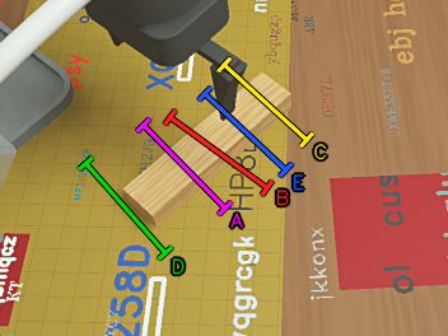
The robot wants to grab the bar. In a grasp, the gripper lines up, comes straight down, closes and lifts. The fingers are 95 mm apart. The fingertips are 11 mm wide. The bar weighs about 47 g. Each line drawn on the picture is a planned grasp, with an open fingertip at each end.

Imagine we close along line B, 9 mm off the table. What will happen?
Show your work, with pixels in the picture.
Open fingertips: (170, 117) and (267, 187)
Way in: clear.
The fingers overlap it by 10 mm from their tips.
Width at the pads: 31 mm
Once gripped, the pads press on it head-on.
Weight: about 47 g
Center of mass: (211, 145), 1 mm horizontally from the middle of where it's gripped
The pads can hold that.
Answer: It's held firmly, and lifts cleanly.
